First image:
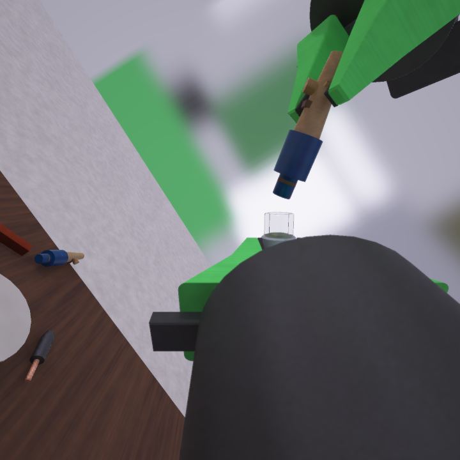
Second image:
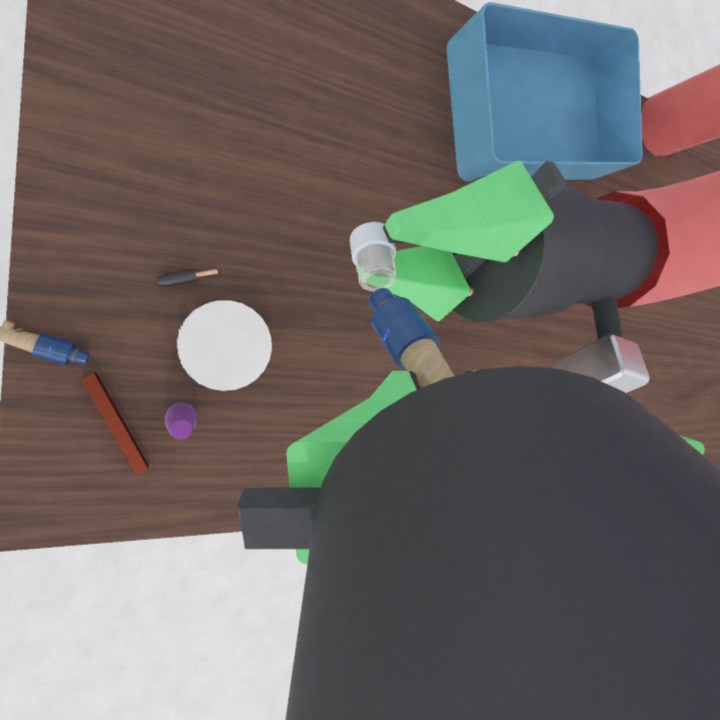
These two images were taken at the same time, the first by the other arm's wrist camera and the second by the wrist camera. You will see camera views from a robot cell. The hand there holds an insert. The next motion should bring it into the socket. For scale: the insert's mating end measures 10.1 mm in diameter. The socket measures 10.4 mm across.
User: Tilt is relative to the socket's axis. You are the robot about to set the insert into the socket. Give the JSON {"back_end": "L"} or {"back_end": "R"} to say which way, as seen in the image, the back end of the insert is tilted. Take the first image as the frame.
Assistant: {"back_end": "R"}
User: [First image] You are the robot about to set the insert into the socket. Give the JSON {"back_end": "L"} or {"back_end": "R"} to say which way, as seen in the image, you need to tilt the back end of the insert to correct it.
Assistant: {"back_end": "L"}
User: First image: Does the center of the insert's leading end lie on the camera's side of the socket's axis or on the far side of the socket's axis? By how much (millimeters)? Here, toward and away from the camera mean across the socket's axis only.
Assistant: 1.3 mm to the far side
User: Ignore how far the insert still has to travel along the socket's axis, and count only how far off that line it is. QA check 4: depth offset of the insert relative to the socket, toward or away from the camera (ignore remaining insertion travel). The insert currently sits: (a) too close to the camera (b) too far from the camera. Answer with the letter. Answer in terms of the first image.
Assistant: b
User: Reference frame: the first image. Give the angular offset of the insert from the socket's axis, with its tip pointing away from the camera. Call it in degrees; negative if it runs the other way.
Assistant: 6
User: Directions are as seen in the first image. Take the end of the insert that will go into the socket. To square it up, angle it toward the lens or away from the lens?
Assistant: Toward the lens
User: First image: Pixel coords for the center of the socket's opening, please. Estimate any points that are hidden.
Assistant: [279, 213]
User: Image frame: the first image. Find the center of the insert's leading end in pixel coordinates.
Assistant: [281, 196]
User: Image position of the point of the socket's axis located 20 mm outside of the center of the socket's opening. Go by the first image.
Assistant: [280, 175]
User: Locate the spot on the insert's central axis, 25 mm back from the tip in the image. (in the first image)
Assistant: [300, 150]
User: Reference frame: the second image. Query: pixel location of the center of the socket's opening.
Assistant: [378, 280]
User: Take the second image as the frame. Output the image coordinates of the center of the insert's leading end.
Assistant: [379, 297]
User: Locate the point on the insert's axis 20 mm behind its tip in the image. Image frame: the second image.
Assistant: [402, 330]
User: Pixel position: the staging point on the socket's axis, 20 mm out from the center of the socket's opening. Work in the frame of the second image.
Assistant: [385, 321]
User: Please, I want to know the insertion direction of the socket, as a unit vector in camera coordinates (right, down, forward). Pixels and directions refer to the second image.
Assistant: [-0.12, -0.89, 0.44]
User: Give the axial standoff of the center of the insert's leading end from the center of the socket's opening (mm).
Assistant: 9.1
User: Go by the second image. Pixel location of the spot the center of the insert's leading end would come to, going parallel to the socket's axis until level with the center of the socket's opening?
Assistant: [376, 278]
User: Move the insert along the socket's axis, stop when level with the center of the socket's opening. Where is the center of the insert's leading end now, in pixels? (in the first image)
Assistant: [280, 213]
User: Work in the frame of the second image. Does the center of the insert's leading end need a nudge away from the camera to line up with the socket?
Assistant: Yes
